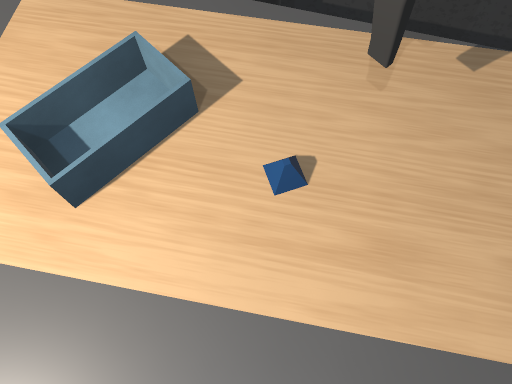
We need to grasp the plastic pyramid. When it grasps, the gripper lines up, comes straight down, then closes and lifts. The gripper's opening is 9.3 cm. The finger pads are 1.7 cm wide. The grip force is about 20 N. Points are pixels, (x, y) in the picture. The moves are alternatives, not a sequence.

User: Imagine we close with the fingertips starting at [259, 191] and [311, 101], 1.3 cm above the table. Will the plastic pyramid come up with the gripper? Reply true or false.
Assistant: false

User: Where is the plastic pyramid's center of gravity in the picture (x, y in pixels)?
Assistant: [285, 171]

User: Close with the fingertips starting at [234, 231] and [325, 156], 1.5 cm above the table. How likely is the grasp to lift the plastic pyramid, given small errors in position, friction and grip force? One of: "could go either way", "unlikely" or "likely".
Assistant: unlikely
